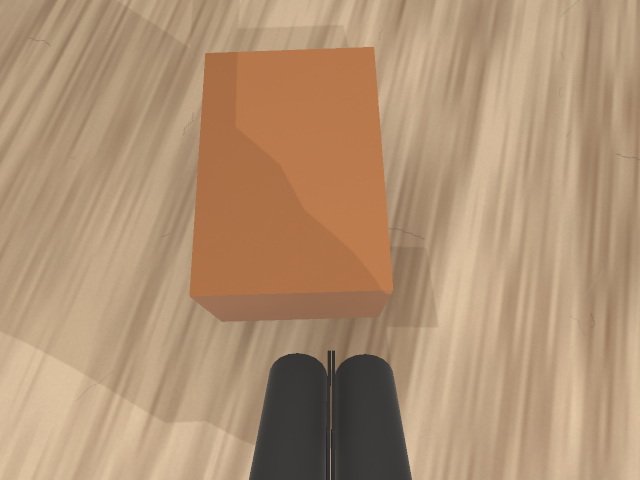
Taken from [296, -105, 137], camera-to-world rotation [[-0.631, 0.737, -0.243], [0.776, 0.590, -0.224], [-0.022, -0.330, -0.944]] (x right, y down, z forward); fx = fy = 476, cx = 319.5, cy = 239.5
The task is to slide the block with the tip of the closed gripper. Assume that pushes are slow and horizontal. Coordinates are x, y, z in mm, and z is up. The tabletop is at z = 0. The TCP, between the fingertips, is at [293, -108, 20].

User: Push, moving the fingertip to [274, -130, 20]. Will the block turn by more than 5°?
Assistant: No.

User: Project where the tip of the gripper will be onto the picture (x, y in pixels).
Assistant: [308, 272]

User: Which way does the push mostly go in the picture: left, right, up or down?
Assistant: up

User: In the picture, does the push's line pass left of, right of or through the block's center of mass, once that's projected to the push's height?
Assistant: Through it

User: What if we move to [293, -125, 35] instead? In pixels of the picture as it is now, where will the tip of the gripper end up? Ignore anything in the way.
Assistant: [266, 334]
